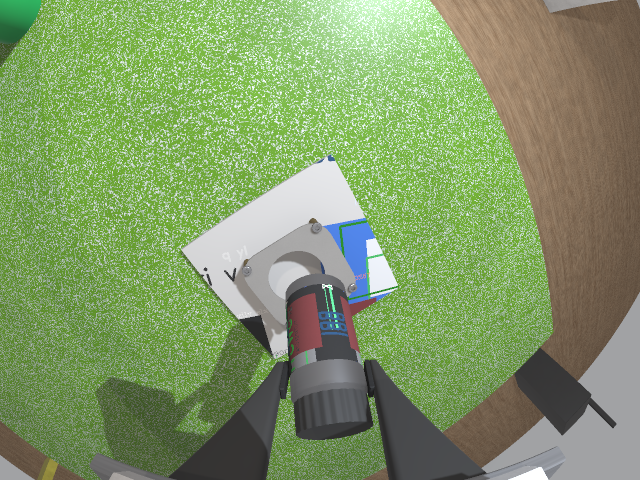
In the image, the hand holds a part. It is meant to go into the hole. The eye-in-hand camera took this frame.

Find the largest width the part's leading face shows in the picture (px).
51

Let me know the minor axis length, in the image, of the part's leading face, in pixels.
33

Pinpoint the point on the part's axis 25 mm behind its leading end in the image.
(321, 335)

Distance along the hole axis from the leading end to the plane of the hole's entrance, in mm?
47.8 mm

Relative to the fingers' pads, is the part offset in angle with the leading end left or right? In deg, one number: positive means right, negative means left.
-7

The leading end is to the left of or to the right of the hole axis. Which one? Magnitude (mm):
6.8 mm right

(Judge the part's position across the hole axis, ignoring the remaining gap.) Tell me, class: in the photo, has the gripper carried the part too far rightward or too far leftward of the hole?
It has carried it too far rightward.

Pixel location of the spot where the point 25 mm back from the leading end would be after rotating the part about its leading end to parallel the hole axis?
(326, 321)

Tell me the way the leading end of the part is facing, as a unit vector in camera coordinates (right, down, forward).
[-0.10, -0.65, 0.76]

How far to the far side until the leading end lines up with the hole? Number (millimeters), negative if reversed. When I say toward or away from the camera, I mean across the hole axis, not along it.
14.9

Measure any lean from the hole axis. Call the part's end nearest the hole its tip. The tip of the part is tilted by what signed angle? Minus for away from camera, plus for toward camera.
+18°

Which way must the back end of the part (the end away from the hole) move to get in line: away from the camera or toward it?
Toward it

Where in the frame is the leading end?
(315, 291)

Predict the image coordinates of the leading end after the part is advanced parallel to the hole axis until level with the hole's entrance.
(300, 254)

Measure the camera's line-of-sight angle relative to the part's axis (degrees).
50

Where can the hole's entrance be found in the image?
(297, 277)

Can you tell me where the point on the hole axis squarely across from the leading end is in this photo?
(310, 319)
